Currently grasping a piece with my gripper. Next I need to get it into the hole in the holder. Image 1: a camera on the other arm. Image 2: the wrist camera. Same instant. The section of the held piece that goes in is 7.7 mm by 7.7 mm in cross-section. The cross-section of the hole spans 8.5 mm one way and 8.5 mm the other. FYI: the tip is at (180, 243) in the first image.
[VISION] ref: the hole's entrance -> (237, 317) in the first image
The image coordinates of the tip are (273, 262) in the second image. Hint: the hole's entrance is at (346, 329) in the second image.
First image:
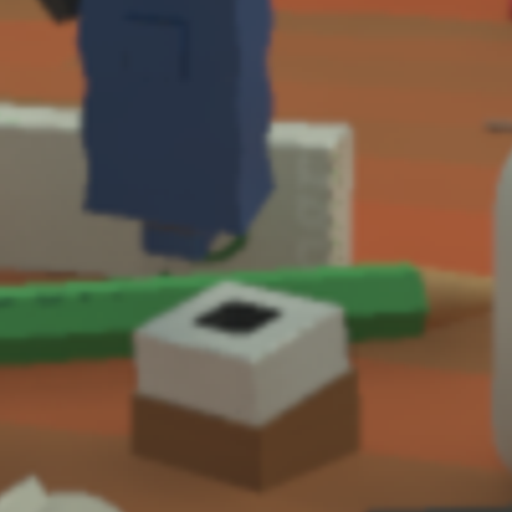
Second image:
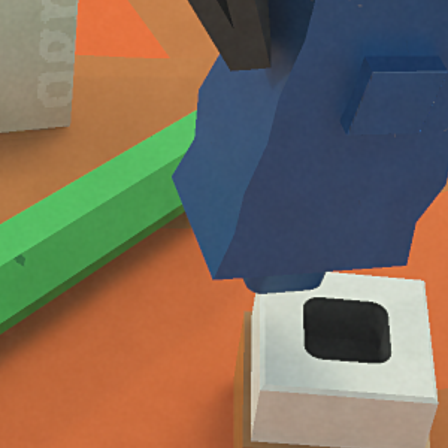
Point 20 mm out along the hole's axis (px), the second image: (383, 170)
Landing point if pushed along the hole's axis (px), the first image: (186, 302)
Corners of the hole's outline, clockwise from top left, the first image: (184, 323), (230, 297), (290, 311), (244, 338)
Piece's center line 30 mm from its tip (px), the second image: (373, 11)
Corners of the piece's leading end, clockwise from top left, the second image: (222, 234), (297, 230), (324, 290), (248, 296)
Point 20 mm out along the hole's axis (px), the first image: (221, 148)
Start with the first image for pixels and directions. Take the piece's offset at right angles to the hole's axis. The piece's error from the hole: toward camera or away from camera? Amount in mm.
Away from camera, 5.8 mm.
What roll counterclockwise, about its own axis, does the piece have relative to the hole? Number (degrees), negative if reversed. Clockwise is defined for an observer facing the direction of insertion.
19.8
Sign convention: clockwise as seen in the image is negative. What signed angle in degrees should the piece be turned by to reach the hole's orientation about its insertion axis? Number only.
-19.8
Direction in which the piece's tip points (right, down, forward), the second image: [-0.31, 0.68, 0.67]
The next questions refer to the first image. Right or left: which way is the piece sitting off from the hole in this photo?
left
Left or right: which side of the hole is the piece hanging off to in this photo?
left
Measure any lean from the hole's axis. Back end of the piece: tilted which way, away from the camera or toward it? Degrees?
Toward the camera, 7.6°
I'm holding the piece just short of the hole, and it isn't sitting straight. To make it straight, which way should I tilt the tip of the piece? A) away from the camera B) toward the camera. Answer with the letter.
B
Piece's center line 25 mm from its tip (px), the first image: (175, 42)
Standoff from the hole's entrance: 7.1 mm
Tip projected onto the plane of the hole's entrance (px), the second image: (263, 316)
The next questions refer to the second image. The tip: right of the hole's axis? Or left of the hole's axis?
Left
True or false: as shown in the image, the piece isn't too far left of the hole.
False
